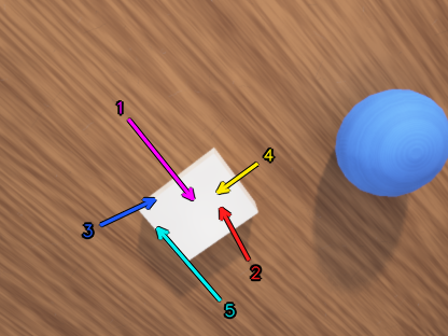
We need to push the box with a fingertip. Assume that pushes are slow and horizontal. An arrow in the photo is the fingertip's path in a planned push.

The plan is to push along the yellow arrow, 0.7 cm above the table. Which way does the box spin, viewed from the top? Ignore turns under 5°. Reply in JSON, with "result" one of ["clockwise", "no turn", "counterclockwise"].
{"result": "no turn"}
